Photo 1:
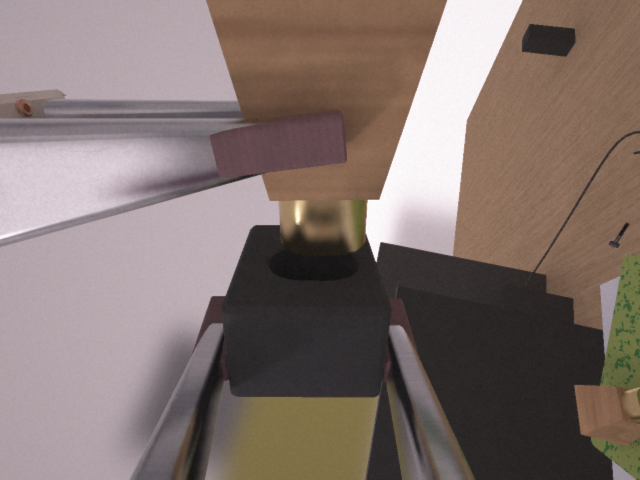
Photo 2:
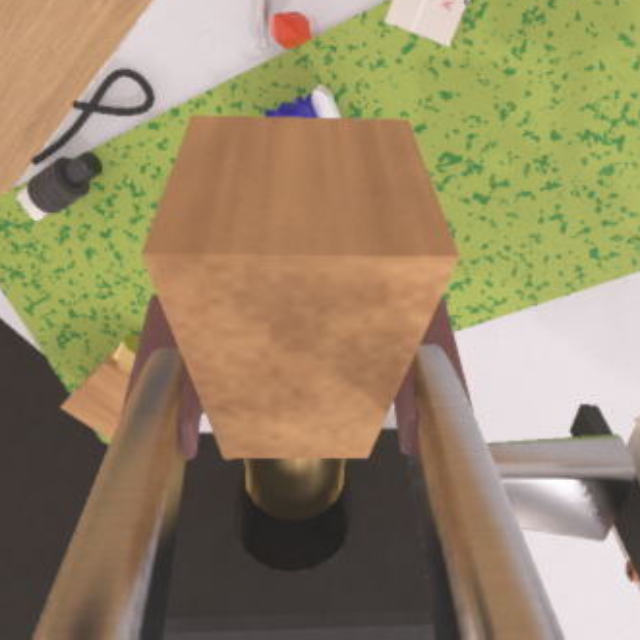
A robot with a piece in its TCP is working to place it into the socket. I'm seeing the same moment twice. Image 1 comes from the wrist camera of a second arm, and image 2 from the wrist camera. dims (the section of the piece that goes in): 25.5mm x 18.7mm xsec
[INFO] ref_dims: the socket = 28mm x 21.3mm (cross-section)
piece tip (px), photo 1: (323, 241)
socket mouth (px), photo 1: (313, 260)
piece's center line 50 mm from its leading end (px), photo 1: (323, 54)
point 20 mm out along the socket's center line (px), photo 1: (314, 199)
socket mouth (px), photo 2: (293, 501)
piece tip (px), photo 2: (294, 464)
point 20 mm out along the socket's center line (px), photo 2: (293, 425)
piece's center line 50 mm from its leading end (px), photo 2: (299, 248)
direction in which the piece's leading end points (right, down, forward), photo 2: [-0.04, 0.89, 0.45]
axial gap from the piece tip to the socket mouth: 7.0 mm
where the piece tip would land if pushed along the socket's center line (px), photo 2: (294, 490)
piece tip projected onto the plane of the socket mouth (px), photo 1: (322, 261)

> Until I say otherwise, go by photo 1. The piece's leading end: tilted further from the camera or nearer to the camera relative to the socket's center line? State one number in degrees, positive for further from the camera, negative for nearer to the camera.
1

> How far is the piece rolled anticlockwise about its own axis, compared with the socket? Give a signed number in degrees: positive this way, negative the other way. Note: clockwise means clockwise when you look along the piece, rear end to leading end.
0

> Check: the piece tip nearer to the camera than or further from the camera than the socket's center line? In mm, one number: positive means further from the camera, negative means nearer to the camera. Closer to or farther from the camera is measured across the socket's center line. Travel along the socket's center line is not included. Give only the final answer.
-0.1

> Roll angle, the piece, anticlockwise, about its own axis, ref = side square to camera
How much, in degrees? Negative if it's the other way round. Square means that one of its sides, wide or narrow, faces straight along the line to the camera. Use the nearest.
2

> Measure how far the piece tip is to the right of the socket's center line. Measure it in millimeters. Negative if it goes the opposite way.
2.7

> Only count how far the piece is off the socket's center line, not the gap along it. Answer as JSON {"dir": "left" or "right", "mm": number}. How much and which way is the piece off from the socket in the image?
{"dir": "right", "mm": 2.7}

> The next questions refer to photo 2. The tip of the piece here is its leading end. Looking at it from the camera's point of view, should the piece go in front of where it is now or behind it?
front

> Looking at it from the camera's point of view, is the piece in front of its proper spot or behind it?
behind

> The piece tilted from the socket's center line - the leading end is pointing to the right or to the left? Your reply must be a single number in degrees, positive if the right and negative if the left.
-1

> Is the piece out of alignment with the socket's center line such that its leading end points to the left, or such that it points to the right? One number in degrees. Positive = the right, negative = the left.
-1
